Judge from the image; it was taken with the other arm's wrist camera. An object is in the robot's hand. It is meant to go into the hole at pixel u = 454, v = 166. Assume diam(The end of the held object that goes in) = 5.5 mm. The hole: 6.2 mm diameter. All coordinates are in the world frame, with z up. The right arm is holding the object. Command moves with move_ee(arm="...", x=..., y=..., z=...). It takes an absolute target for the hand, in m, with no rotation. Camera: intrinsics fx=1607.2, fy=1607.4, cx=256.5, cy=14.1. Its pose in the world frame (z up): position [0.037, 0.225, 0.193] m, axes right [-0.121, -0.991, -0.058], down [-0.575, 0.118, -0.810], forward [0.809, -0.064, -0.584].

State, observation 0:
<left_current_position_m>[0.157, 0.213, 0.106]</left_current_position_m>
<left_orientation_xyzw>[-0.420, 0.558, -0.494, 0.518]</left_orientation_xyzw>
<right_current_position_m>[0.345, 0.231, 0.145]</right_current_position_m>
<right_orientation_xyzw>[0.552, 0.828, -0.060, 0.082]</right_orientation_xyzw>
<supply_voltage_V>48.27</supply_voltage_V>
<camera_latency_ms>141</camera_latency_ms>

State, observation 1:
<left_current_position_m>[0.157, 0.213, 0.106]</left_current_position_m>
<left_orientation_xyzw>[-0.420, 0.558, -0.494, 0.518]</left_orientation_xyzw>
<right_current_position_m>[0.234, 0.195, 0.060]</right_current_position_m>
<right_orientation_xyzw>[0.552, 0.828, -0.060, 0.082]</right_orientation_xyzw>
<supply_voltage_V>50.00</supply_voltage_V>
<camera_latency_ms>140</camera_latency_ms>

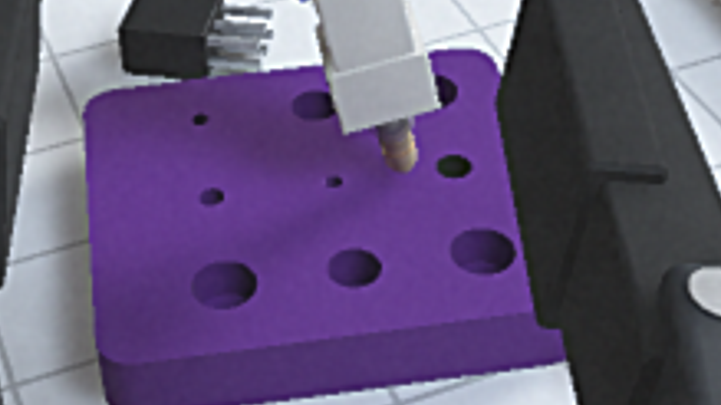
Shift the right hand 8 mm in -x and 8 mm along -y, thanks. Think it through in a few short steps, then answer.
Now at [0.234, 0.195, 0.060]
Move by [-0.008, -0.008, 0.000]
x: 0.234 - 0.008 = 0.226
y: 0.195 - 0.008 = 0.187
z: 0.060 + 0.000 = 0.060
Answer: move_ee(arm="right", x=0.226, y=0.187, z=0.060)

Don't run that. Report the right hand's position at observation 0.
[0.345, 0.231, 0.145]
